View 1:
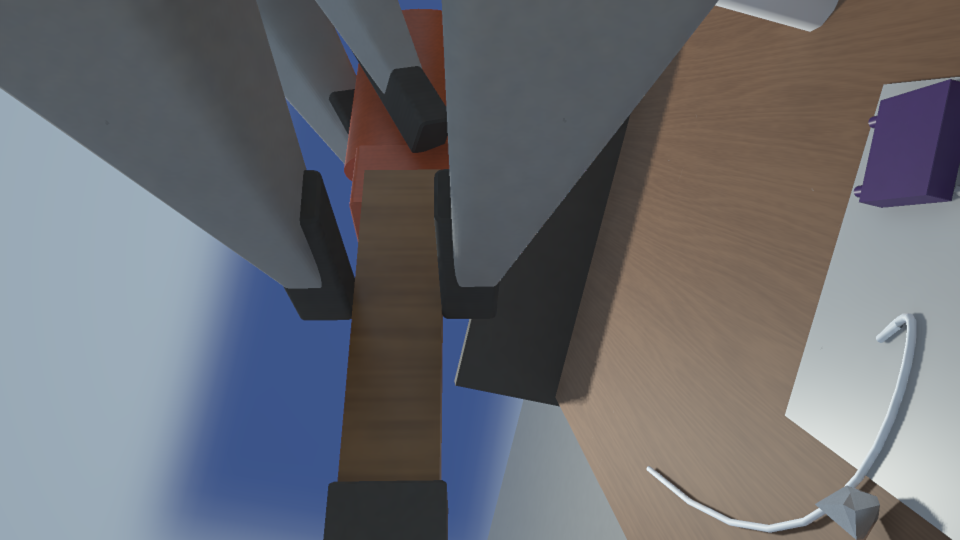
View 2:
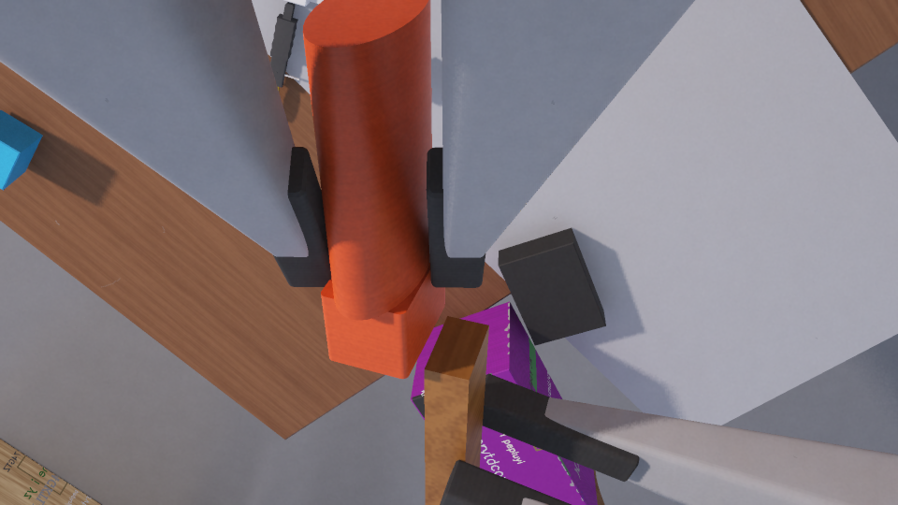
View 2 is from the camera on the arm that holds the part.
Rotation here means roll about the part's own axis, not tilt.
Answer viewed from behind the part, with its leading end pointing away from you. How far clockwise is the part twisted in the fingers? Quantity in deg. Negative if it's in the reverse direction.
19
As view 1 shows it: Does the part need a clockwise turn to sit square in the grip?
Yes
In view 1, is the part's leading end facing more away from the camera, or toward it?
Toward
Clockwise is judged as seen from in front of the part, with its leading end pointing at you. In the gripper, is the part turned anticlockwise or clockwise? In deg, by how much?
19° anticlockwise
